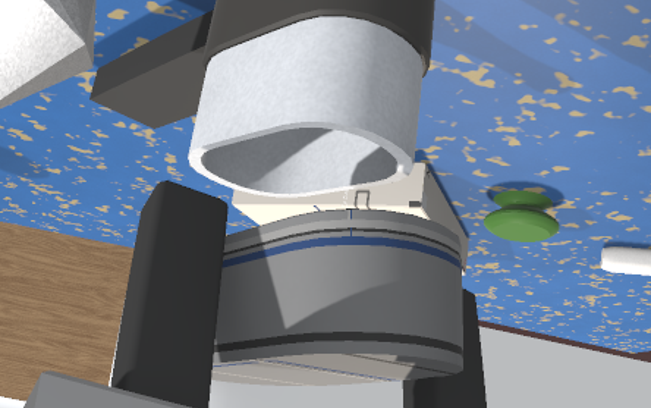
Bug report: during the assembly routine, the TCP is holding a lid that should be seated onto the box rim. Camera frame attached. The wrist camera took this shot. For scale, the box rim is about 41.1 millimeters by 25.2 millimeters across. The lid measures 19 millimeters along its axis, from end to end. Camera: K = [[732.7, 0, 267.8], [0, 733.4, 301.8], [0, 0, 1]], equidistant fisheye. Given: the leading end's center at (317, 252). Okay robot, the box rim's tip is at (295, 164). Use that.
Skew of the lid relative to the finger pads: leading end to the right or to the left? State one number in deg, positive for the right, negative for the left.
-9

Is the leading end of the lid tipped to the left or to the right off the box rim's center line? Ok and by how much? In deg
7° left

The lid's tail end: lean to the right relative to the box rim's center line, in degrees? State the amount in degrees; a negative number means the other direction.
7

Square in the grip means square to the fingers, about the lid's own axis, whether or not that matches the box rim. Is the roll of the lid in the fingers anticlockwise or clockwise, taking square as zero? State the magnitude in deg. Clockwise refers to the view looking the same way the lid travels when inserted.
19° clockwise

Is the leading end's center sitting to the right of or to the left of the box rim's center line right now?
right

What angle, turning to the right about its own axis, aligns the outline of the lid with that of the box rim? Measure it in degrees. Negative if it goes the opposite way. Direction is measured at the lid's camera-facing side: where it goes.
2

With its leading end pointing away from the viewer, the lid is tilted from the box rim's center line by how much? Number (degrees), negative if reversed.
2

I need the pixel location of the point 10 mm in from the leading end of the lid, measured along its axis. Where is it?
(316, 314)

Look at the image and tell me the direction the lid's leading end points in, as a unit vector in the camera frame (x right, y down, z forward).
[0.04, -0.98, 0.21]

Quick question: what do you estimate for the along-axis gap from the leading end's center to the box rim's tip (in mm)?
15

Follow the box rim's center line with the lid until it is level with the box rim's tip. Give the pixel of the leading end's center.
(329, 166)

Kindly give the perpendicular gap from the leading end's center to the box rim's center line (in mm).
6
